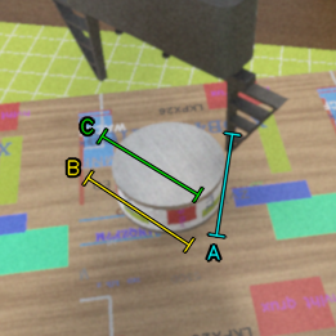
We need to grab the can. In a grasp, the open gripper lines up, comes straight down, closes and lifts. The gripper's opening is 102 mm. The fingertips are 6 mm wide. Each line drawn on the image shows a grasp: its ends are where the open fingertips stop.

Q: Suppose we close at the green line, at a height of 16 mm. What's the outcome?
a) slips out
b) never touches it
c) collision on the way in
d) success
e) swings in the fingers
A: c
